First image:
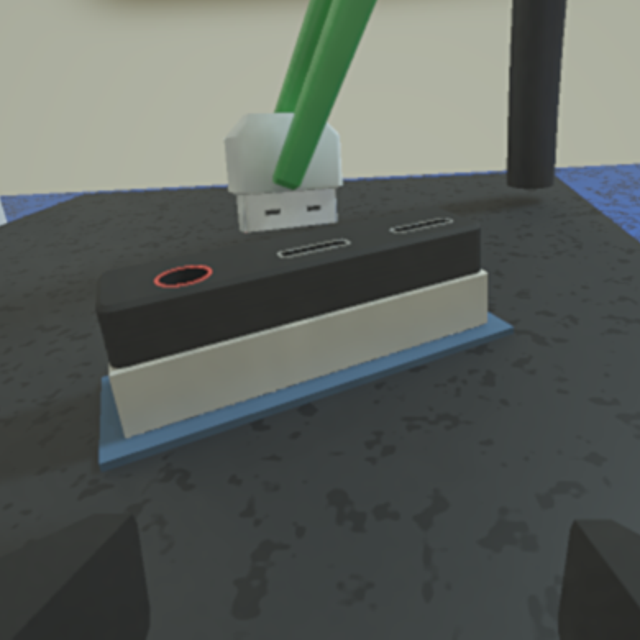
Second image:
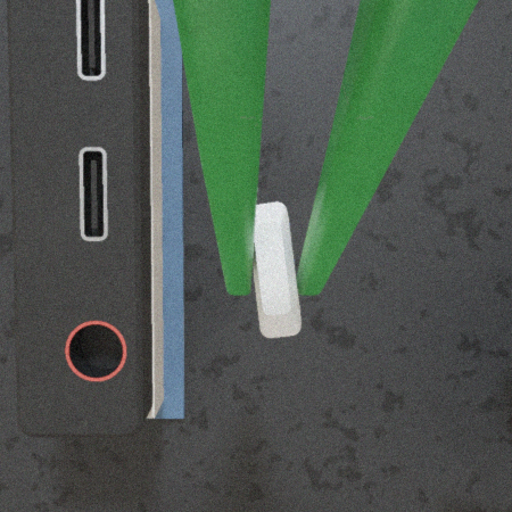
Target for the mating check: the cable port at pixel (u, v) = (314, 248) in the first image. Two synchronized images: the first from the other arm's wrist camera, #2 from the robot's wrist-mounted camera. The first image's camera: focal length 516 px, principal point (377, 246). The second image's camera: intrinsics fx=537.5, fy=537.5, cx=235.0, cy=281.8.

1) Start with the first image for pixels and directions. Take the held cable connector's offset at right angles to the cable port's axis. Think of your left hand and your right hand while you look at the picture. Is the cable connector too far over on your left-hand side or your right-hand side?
It's too far over on the left-hand side.
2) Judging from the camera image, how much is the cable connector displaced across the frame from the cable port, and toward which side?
7 mm toward the left
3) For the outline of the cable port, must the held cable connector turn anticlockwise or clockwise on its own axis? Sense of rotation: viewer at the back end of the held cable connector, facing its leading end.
clockwise
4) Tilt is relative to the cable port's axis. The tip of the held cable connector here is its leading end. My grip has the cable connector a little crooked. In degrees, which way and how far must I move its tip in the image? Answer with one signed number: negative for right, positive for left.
-3°
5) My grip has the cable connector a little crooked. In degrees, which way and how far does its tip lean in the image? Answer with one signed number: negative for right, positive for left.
3°
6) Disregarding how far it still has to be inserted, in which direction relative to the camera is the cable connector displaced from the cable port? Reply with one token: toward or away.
toward
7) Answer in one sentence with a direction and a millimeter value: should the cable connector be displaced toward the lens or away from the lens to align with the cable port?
It should be displaced 63 mm away from the lens.
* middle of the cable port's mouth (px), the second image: (93, 194)
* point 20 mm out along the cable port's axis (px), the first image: (309, 201)
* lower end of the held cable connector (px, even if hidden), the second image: (278, 274)
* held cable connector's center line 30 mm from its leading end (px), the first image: (282, 117)
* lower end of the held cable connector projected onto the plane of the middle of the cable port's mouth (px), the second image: (271, 270)
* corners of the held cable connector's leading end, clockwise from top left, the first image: (238, 231), (329, 220), (338, 222), (246, 233)
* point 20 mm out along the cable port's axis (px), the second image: (75, 187)
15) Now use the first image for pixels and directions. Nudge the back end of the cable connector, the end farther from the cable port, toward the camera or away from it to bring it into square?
Toward the camera
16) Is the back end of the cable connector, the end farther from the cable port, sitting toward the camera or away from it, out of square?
Away from it
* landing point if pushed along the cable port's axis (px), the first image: (301, 316)
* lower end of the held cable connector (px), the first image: (290, 226)
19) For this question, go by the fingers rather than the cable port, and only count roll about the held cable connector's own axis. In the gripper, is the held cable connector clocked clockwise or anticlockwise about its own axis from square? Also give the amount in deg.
anticlockwise, 7°
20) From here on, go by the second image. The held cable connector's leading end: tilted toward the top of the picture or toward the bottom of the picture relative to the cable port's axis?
down
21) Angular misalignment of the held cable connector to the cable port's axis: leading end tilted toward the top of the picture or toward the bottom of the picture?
down
